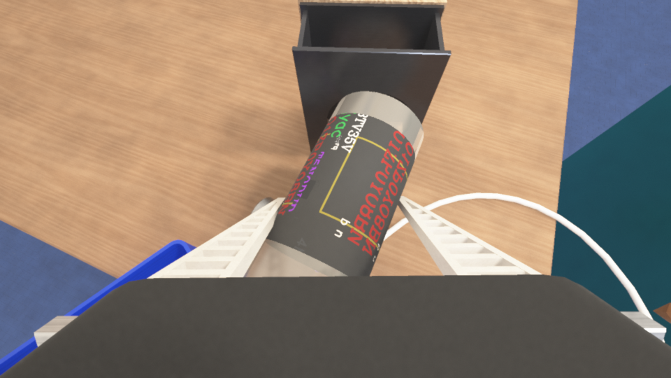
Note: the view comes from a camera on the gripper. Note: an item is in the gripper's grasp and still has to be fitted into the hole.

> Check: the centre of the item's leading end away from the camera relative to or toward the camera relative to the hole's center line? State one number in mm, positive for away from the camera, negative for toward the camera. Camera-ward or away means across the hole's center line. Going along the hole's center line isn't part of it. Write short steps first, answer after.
Leading end at (379, 124), hole at (368, 122)
Gap along the axis ≈ 22.7 mm
Pushed straight in, it lands at (379, 98)
Its miss has a component of 23.7 px toward the camera
Scale that way ≈ 0.87 px/mm
Offset = 23.7 / 0.87 = 27.2 mm
Answer: -27.2
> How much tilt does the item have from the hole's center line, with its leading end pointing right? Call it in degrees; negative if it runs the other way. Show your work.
Leading end at (379, 124)
50 mm back along its center line: (350, 185)
If it were straight, that would be at (379, 190)
The difference has a component of 29.2 px left
At about 1.62 px/mm, that's 29.2 / 1.62 = 18.0 mm
Its back end leans asin(18.0 / 50) = 21° that way, so its leading end points right
Answer: 21
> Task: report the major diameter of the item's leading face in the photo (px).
85 px
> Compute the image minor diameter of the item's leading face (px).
52 px
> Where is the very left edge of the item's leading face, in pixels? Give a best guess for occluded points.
(341, 113)
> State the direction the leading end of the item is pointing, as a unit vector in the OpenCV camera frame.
[0.41, -0.84, 0.35]
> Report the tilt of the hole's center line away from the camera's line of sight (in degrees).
52 degrees
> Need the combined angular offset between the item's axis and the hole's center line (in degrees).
21 degrees
